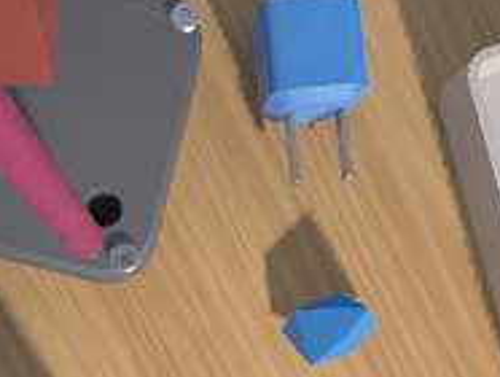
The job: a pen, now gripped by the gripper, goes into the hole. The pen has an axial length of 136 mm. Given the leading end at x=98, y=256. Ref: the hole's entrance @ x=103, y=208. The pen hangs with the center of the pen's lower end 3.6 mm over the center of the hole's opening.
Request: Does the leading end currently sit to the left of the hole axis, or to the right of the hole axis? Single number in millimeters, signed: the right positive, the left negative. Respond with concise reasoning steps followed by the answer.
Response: Leading end at x=98, y=256, hole at x=103, y=208
Gap along the axis ≈ 3.6 mm
Pushed straight in, it lands at x=99, y=258
Its miss has a component of 4.1 px to the left
Scale that way ≈ 4.52 px/mm
Offset = 4.1 / 4.52 = 0.9 mm
=> -0.9
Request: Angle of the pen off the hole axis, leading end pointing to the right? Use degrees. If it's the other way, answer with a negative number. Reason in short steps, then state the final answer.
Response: Leading end at x=98, y=256
50 mm back along its center line: x=52, y=198
If it were straight, that would be at x=83, y=226
The difference has a component of 31.2 px to the left
At about 5.99 px/mm, that's 31.2 / 5.99 = 5.2 mm
Its top leans asin(5.2 / 50) = 6° that way, so its leading end points to the right
=> 6
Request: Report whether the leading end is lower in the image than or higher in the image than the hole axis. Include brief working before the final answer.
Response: Leading end at x=98, y=256, hole at x=103, y=208
Gap along the axis ≈ 3.6 mm
Pushed straight in, it lands at x=99, y=258
Its miss has a component of 50.5 px toward the bottom of the picture
Scale that way ≈ 4.5 px/mm
Offset = 50.5 / 4.5 = 11.2 mm
=> lower
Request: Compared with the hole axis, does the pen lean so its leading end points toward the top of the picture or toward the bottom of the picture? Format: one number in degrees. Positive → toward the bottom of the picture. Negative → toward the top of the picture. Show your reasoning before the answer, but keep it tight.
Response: Leading end at x=98, y=256
50 mm back along its center line: x=52, y=198
If it were straight, that would be at x=83, y=226
The difference has a component of 28.2 px toward the top of the picture
At about 5.93 px/mm, that's 28.2 / 5.93 = 4.8 mm
Its top leans asin(4.8 / 50) = 6° that way, so its leading end points toward the bottom of the picture
=> 6
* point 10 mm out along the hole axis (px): x=101, y=201
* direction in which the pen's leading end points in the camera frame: [0.00, 0.08, 1.00]
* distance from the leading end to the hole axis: 11.3 mm
